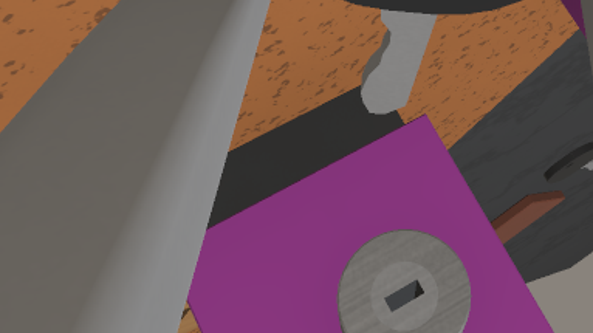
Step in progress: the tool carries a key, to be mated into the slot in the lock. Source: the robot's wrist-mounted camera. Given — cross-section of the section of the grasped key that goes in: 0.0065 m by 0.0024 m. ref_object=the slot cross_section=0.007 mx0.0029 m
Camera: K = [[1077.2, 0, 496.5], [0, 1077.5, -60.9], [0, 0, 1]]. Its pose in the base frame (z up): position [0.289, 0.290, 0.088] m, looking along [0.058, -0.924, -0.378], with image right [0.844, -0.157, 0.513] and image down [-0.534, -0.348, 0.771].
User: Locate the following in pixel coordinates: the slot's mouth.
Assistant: (404, 295)
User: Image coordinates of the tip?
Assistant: (377, 104)
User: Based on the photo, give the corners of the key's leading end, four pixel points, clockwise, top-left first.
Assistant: (370, 95), (385, 97), (384, 114), (369, 113)
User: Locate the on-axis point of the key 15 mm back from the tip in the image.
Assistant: (393, 51)
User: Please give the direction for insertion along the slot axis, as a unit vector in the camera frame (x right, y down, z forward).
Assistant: [-0.10, 0.49, 0.87]
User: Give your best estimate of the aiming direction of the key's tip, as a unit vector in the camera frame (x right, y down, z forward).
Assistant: [-0.22, 0.54, 0.81]
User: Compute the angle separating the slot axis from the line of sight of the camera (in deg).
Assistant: 11 deg
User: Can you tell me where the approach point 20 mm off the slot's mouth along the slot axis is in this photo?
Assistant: (407, 271)
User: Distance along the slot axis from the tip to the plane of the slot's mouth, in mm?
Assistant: Can't tell exactly when looking along the axis: probably 58 to 80 mm. A look from the side would help.
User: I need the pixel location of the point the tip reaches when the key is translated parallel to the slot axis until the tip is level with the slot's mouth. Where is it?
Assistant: (377, 244)
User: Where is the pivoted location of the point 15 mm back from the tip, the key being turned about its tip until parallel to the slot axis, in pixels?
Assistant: (377, 59)
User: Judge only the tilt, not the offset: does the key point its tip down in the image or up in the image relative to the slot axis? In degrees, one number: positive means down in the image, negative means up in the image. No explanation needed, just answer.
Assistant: 4
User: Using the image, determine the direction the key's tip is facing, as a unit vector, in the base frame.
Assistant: [-0.43, -0.90, 0.00]
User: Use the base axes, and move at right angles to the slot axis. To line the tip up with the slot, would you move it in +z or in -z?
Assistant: +z
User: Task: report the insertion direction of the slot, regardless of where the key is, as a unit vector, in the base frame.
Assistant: [-0.29, -0.96, 0.00]
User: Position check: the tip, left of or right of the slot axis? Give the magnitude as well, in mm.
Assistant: Left, 6 mm
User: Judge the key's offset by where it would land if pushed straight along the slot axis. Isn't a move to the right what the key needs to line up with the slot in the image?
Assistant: Yes
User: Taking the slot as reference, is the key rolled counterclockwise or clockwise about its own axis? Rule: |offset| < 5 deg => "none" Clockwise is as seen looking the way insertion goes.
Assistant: Clockwise
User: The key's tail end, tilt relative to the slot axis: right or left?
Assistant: Right
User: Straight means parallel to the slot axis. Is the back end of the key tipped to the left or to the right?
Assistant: right
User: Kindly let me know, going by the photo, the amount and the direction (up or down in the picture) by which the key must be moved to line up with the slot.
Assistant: Down, 9 mm
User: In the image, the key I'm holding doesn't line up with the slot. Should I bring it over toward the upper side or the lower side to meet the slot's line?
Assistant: lower
